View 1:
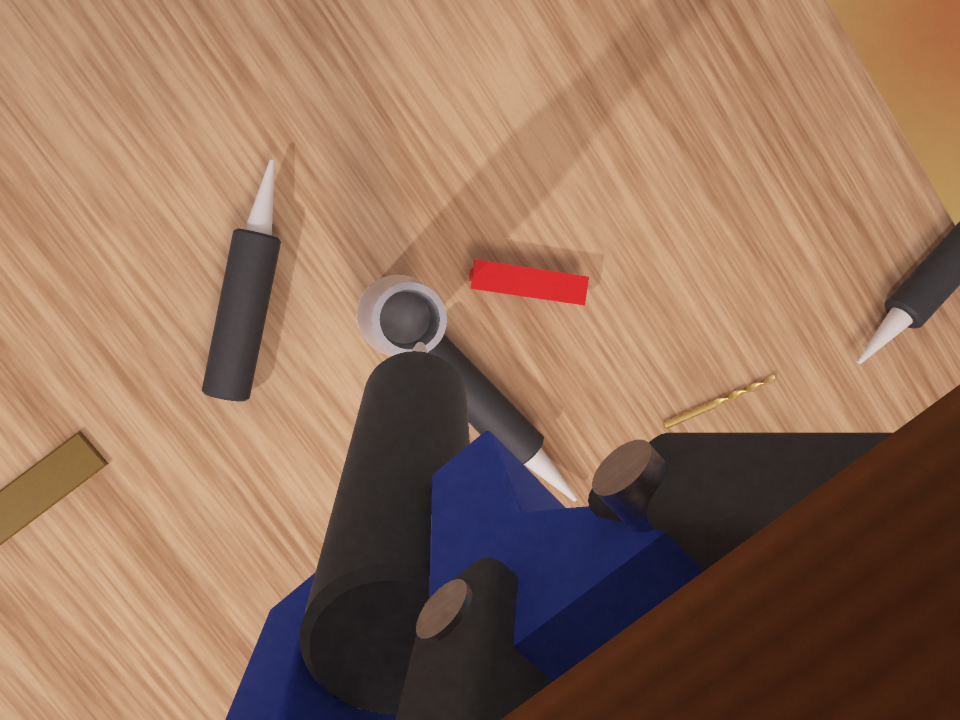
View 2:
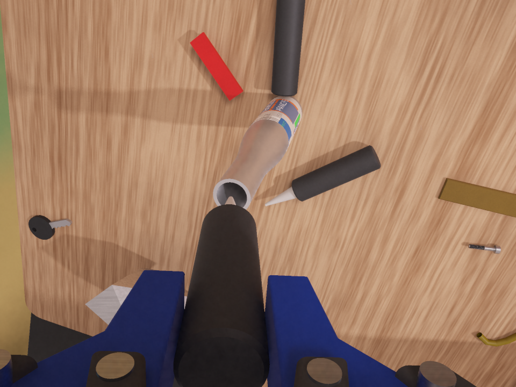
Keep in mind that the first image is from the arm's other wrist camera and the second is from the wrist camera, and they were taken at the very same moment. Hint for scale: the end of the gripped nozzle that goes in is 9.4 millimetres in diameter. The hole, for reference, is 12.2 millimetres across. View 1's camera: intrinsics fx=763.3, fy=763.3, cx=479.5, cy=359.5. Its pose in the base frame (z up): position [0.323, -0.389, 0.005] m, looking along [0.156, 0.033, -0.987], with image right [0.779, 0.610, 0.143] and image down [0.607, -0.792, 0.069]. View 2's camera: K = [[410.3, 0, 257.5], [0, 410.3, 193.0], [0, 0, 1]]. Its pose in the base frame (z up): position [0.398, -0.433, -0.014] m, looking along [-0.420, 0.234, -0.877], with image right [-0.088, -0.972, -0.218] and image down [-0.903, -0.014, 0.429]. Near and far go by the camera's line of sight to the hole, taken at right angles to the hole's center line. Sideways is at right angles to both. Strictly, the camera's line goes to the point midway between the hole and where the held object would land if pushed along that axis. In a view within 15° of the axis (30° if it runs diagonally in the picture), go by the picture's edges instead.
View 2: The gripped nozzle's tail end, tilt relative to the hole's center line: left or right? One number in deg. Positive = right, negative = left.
10

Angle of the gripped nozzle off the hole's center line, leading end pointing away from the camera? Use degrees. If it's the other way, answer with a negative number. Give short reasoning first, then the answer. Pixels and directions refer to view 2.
Leading end at [230, 198]
50 mm back along its center line: [226, 269]
If it were straight, that would be at [176, 285]
The difference has a component of 34.8 px toward the camera
At about 3.05 px/mm, that's 34.8 / 3.05 = 11.4 mm
Its tail end leans asin(11.4 / 50) = 13° that way, so its leading end points away from the camera
Answer: 13

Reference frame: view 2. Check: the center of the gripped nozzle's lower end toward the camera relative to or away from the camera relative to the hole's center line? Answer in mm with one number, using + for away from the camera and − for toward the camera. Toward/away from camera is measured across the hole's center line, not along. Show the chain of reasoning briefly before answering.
Leading end at [230, 198], hole at [231, 196]
Gap along the axis ≈ 10.2 mm
Pushed straight in, it lands at [238, 187]
Its miss has a component of 11.6 px toward the camera
Scale that way ≈ 2.25 px/mm
Offset = 11.6 / 2.25 = 5.2 mm
Answer: -5.2
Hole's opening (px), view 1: [409, 319]
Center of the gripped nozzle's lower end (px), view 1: [420, 346]
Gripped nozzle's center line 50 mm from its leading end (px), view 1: [408, 468]
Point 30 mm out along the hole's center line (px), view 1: [419, 322]
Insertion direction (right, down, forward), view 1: [-0.14, -0.07, 0.99]
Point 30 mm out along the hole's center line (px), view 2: [206, 237]
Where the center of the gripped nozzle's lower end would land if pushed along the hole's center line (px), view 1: [416, 343]

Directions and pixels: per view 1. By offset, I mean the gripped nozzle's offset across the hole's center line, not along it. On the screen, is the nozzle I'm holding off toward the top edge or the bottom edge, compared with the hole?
bottom

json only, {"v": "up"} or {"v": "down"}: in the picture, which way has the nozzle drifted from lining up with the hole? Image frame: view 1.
{"v": "down"}

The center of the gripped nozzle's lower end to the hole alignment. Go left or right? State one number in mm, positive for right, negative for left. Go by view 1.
-1.4

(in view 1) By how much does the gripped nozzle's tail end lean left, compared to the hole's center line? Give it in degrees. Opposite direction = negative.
5

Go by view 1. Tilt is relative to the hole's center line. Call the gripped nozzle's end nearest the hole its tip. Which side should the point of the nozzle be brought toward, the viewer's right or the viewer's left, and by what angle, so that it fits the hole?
The viewer's left, 5°

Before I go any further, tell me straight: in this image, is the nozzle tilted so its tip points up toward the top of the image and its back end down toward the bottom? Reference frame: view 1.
Yes

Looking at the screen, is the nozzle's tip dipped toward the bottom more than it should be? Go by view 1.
No
